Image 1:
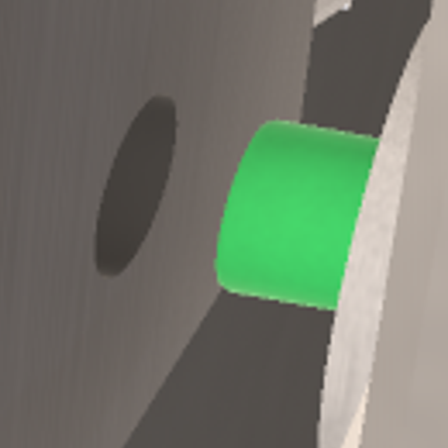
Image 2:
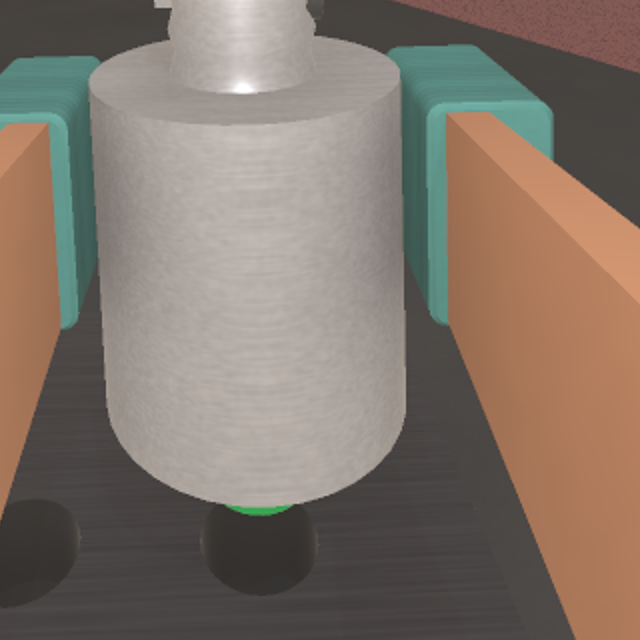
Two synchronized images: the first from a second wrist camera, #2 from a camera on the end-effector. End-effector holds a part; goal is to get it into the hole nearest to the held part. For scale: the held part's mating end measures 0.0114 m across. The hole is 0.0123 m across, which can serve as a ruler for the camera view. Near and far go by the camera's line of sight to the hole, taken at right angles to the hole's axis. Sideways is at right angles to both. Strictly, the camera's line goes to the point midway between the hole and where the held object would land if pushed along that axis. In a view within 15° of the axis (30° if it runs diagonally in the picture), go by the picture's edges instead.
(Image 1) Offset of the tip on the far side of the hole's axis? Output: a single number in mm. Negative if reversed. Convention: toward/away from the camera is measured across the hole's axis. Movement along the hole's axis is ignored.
0

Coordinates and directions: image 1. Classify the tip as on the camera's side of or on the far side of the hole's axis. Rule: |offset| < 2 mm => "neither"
neither

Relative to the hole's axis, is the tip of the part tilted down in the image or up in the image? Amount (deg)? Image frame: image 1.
0°
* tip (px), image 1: (247, 202)
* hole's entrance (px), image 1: (138, 184)
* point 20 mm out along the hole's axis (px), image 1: (430, 237)
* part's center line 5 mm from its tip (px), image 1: (320, 215)
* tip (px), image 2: (257, 470)
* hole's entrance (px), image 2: (259, 538)
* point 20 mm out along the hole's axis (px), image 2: (252, 357)
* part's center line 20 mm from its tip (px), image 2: (250, 287)
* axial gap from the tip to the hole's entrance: 7 mm
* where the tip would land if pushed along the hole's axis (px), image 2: (260, 534)
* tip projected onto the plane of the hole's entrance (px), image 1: (140, 183)
